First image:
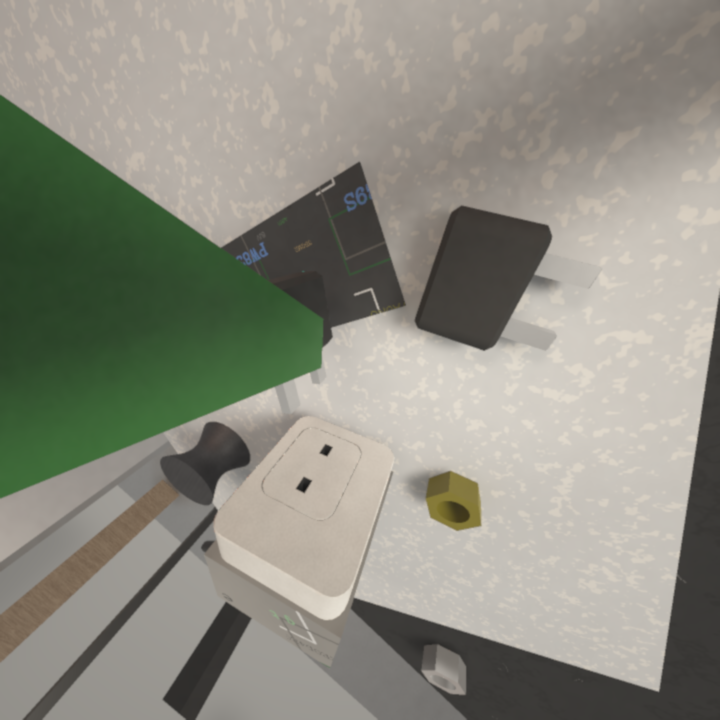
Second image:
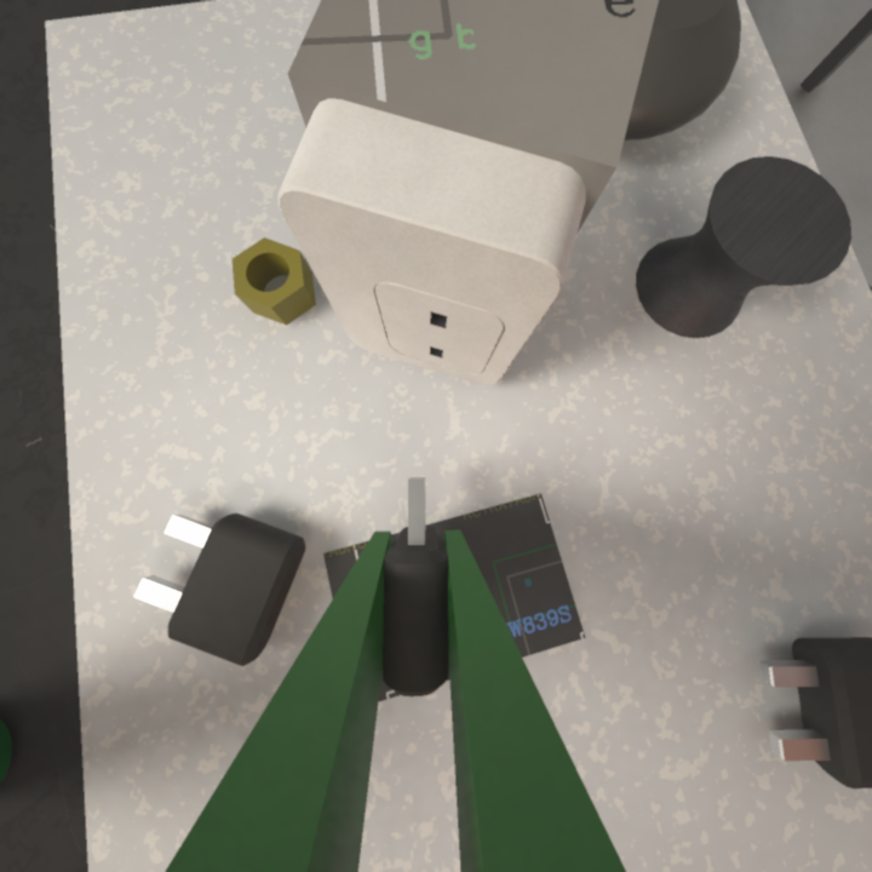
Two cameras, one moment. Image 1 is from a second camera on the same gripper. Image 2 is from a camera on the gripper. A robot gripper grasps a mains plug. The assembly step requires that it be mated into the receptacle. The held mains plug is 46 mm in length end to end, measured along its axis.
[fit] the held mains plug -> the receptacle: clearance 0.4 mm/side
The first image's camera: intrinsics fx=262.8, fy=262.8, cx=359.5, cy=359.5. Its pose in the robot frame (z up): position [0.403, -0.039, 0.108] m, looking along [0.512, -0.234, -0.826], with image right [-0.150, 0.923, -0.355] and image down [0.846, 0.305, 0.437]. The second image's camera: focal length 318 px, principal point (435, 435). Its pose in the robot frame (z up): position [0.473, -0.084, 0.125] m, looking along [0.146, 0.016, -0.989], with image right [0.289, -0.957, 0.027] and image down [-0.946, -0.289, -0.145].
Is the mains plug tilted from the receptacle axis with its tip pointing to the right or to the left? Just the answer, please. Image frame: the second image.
left

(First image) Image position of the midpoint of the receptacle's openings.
(315, 466)

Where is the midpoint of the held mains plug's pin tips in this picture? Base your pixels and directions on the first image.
(307, 394)

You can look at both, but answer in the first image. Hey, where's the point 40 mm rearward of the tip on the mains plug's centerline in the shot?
(283, 297)

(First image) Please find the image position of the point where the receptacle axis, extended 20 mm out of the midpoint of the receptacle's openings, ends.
(318, 438)

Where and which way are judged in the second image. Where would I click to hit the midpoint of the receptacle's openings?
(437, 338)

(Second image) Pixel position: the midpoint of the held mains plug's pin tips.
(418, 477)

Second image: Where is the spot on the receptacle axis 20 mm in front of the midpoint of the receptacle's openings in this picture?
(418, 397)

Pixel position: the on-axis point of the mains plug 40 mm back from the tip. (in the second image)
(417, 624)

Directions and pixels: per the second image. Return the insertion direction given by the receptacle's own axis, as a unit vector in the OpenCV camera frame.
[0.29, -0.95, 0.15]

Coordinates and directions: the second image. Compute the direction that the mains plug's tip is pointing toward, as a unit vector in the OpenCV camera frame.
[-0.01, -0.99, 0.13]

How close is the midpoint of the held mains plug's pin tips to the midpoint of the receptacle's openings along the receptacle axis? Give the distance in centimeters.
4.28 cm

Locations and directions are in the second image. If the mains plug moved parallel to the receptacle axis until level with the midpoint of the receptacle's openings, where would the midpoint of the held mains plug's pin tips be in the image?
(459, 344)

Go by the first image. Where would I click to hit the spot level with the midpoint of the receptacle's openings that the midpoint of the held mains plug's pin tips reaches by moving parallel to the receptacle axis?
(303, 461)

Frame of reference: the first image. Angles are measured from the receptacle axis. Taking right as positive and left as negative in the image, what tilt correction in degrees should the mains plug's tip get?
-15°

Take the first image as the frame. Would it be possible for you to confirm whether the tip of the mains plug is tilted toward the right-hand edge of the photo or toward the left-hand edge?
It is tilted toward the right-hand edge.

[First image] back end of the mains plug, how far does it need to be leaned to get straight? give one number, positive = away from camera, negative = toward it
-9°
